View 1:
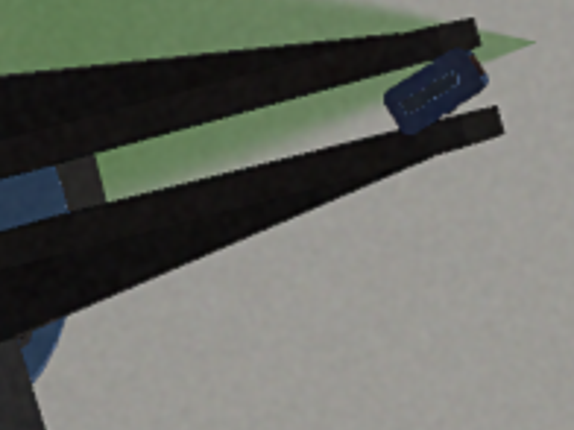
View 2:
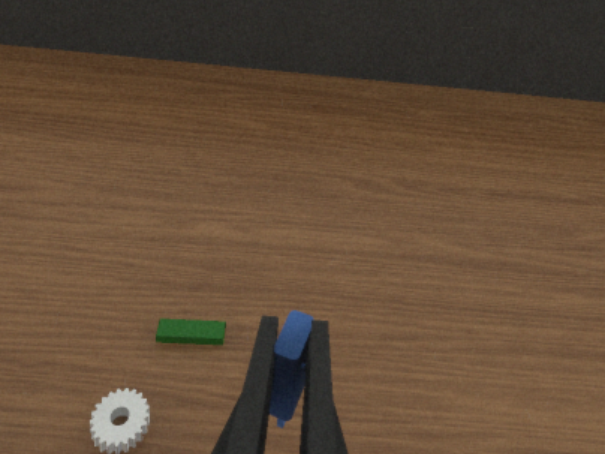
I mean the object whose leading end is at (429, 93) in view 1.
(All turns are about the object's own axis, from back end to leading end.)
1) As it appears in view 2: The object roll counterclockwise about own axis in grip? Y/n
no
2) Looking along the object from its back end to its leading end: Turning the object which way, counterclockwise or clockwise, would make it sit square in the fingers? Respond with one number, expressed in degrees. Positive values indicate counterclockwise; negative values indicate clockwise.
16.8
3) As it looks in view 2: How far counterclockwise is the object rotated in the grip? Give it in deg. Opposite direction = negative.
-16.8
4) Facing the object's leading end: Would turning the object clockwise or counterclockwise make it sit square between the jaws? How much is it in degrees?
clockwise, 16.8°
